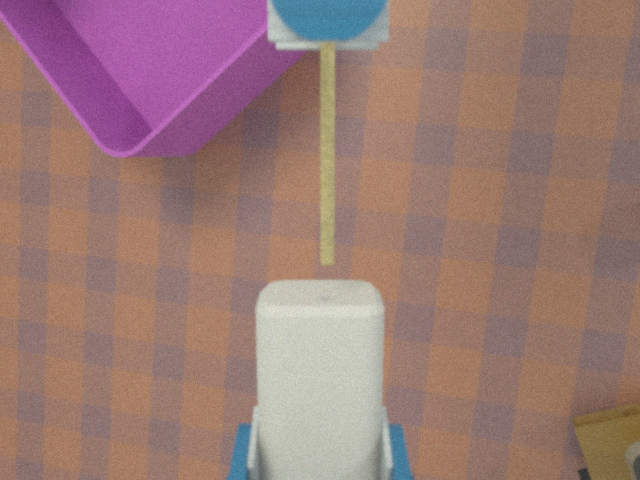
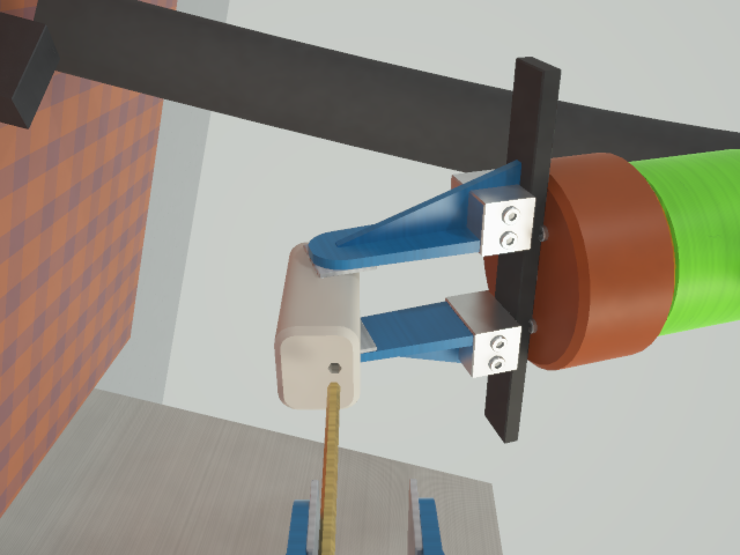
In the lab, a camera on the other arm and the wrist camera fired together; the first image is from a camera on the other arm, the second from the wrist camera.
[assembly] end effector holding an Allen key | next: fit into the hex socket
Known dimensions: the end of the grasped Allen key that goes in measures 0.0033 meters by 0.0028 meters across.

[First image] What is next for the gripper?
It's lined up and straight, so guide it straight in.
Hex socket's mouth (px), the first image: (327, 298)
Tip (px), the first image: (327, 263)
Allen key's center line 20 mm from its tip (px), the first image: (327, 167)
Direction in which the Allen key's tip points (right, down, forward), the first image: [0.00, 0.98, 0.22]
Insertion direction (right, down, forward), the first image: [0.00, 0.98, 0.22]
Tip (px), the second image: (333, 386)
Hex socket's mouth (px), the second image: (334, 368)
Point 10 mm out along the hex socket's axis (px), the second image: (333, 391)
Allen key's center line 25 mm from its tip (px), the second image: (330, 454)
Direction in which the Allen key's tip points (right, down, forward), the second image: [-0.01, -0.48, 0.88]
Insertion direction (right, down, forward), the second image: [-0.01, -0.48, 0.88]
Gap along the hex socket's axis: 8 mm
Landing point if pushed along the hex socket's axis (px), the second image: (334, 368)
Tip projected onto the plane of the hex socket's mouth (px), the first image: (327, 298)
